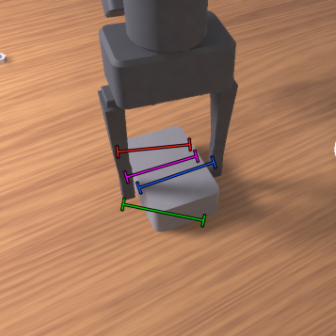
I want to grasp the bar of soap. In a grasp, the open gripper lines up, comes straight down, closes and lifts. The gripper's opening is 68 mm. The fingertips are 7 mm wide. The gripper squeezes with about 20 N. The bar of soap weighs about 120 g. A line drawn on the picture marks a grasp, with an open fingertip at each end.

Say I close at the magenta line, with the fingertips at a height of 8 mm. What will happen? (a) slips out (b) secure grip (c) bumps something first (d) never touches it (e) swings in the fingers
b
